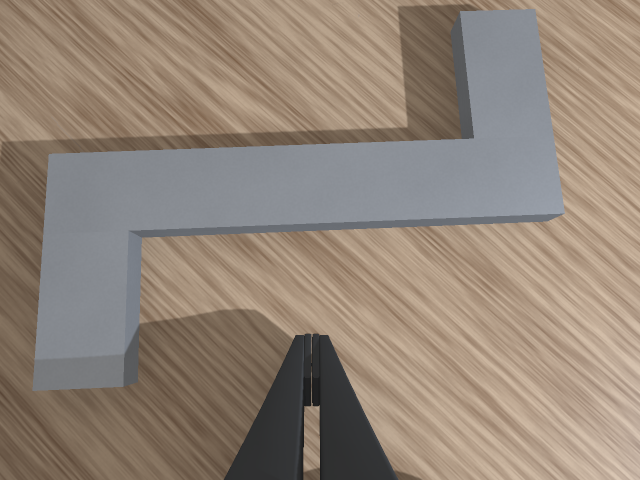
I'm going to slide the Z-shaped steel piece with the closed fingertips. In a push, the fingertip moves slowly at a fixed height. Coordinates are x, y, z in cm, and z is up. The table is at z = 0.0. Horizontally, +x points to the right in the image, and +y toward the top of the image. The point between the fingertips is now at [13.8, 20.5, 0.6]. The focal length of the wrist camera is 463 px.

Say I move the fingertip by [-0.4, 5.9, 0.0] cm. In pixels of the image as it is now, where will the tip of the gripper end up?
[301, 162]

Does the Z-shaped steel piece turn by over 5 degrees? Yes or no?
No
